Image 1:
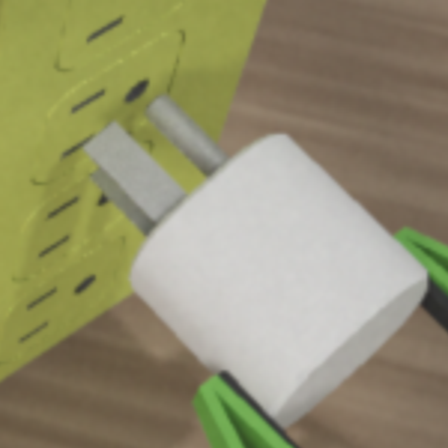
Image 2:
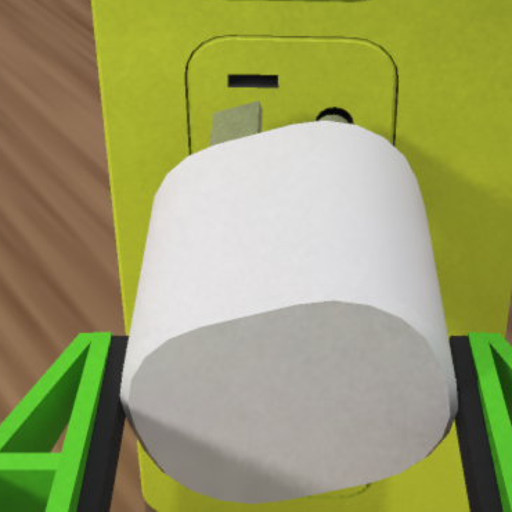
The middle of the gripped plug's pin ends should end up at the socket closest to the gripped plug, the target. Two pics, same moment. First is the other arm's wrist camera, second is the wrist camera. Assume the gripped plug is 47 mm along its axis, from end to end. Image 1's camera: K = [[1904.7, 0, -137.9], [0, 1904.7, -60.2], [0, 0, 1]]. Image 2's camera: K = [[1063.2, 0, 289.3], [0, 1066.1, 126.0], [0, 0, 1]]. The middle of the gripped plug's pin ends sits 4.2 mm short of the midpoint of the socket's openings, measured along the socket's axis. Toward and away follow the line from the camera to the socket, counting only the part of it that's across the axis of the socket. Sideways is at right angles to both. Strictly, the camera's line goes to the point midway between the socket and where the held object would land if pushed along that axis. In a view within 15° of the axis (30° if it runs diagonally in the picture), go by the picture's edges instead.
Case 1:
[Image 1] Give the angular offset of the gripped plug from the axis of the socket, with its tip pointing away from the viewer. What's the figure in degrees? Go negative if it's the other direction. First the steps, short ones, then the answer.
Tip at (125, 127)
30 mm back along its center line: (264, 268)
If it were straight, that would be at (259, 270)
The difference has a component of 2.2 px away from the viewer
At about 1.76 px/mm, that's 2.2 / 1.76 = 1.2 mm
Its tail end leans asin(1.2 / 30) = 2° that way, so its tip points toward the viewer
Answer: -2
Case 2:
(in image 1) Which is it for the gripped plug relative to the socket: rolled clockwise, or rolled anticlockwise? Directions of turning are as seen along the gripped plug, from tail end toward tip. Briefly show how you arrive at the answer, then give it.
Across its tip, its midline runs from (85, 161) to (165, 94)
Matched to the socket, that would run from (86, 154) to (164, 101)
So it's rolled about 17° anticlockwise
Answer: Anticlockwise
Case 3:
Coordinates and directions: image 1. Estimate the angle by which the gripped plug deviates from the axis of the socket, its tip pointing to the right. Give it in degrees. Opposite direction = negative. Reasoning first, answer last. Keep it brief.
Tip at (125, 127)
30 mm back along its center line: (264, 268)
If it were straight, that would be at (259, 270)
The difference has a component of 5.2 px to the right
At about 6.84 px/mm, that's 5.2 / 6.84 = 0.8 mm
Its tail end leans asin(0.8 / 30) = 2° that way, so its tip points to the left
Answer: -2
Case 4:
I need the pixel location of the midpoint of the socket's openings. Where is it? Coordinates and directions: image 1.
(108, 108)
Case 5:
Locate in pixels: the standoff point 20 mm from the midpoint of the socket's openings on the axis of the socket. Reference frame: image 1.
(194, 201)
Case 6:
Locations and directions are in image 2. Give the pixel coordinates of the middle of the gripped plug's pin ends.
(289, 139)
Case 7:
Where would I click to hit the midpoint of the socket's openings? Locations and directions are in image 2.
(291, 122)
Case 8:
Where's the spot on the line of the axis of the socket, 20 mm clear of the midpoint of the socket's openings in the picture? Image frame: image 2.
(284, 208)
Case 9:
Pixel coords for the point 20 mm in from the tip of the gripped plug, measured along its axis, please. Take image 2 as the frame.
(289, 232)
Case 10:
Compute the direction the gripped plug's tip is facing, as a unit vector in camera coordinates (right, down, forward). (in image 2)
[0.00, -0.54, 0.84]
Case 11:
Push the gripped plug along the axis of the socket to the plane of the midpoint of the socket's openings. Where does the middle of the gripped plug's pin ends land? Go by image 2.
(291, 122)
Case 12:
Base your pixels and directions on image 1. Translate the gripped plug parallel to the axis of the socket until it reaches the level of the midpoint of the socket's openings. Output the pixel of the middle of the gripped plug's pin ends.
(108, 108)
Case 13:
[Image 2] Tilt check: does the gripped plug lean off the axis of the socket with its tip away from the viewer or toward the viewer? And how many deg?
1° toward
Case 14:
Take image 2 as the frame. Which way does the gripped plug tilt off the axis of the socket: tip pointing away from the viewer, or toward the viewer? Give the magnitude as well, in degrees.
1° toward
